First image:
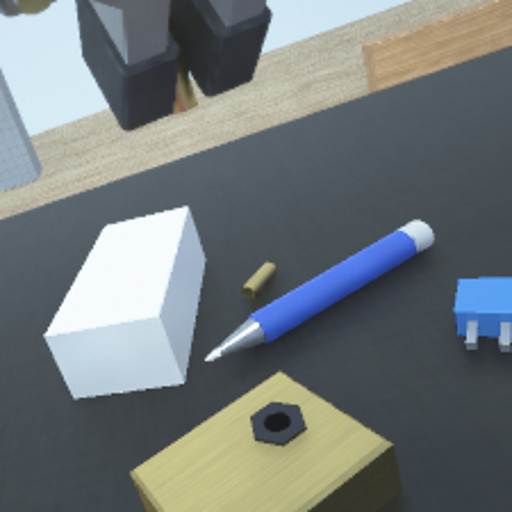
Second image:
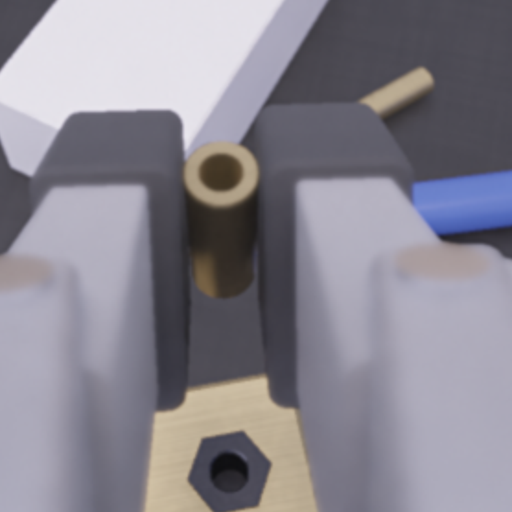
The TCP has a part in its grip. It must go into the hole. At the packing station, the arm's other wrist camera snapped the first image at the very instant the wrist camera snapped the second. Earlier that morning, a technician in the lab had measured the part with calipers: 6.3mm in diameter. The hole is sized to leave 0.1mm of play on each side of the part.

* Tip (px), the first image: (182, 109)
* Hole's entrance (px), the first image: (277, 421)
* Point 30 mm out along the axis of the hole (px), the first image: (247, 322)
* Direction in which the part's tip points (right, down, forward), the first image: [0.32, 0.87, 0.37]
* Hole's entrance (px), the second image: (229, 470)
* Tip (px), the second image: (223, 268)
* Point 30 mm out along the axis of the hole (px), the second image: (228, 419)
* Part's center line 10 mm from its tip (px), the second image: (222, 221)
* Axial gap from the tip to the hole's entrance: 81 mm
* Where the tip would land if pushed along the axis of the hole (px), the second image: (229, 470)
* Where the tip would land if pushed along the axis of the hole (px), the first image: (277, 421)
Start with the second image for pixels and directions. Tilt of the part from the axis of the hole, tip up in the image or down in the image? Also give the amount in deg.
0.1 degrees down
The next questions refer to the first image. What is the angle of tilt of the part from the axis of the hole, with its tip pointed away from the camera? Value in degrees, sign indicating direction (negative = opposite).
-0.1
